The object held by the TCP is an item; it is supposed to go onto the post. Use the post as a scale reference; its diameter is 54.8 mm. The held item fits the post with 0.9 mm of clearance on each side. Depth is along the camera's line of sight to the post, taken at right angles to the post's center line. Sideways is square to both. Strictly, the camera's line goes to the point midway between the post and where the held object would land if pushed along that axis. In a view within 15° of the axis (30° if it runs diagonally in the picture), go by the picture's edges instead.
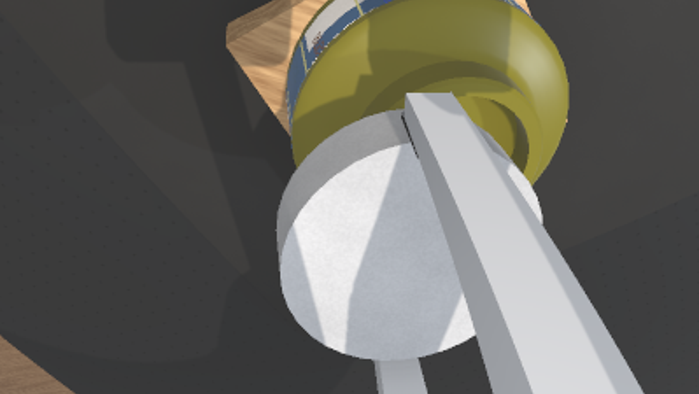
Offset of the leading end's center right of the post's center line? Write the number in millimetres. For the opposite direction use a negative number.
-18
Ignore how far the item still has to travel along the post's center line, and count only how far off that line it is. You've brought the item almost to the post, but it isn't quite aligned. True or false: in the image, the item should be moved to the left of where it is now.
False
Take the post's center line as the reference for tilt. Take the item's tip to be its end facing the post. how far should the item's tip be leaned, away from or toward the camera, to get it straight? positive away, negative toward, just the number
-8°
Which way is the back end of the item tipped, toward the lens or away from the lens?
Toward the lens
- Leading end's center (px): (400, 223)
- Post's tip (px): (453, 167)
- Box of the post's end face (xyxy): [360, 83, 540, 237]
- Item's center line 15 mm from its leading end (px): (415, 259)
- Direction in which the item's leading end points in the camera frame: [-0.01, -0.39, 0.92]
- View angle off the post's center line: 41 degrees
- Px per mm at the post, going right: 3.6
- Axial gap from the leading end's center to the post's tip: 21 mm
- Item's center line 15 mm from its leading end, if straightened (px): (413, 266)
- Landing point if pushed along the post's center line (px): (385, 172)
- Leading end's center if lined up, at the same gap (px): (475, 216)
